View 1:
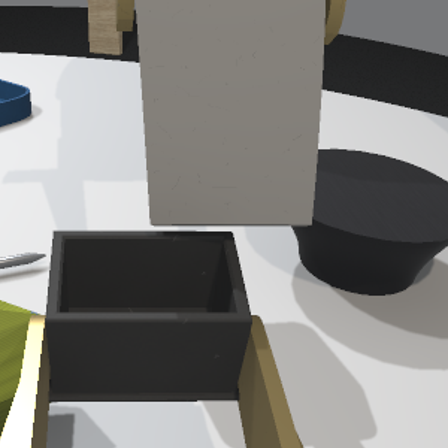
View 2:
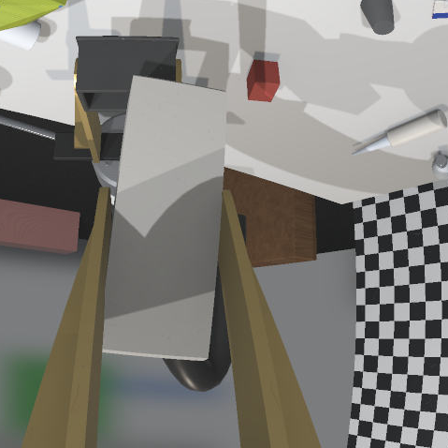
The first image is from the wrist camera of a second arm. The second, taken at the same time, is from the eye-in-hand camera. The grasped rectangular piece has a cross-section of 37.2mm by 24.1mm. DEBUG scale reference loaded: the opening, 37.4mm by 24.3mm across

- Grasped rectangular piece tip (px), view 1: (228, 204)
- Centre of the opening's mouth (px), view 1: (146, 271)
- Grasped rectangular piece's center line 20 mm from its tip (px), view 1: (229, 128)
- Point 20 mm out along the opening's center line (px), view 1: (151, 197)
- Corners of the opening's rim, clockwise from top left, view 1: (64, 237), (223, 238), (237, 310), (59, 310)
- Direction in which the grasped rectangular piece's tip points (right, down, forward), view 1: [0.07, 0.76, 0.65]
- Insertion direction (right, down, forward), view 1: [-0.02, 0.65, 0.76]
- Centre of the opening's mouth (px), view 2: (126, 102)
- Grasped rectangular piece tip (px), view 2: (175, 95)
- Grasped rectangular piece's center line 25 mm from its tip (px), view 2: (170, 150)
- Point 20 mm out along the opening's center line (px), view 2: (124, 144)
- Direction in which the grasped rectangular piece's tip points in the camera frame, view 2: [0.11, -0.97, 0.20]
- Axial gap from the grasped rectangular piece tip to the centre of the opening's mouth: 3.5 mm
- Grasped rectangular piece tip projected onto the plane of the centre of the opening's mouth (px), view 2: (175, 87)
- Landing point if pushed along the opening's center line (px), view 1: (226, 216)

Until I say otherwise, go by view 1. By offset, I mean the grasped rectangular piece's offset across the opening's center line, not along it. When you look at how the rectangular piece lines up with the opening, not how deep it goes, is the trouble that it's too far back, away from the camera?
Yes

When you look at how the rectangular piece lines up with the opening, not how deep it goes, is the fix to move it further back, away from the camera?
No

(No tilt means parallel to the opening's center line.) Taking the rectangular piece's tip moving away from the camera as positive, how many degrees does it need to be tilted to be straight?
8°

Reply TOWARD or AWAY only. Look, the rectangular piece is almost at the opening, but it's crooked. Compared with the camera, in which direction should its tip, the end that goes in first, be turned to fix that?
AWAY

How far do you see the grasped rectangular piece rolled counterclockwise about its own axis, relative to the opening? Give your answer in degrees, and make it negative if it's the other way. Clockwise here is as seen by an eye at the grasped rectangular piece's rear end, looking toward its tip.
-6

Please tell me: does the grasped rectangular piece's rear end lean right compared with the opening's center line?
No

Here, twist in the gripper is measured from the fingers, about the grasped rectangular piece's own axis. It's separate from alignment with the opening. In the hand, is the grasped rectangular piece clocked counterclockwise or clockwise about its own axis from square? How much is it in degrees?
6 degrees clockwise

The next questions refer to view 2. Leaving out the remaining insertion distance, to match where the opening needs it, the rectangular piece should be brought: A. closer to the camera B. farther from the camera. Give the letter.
B

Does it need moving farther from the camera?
Yes.
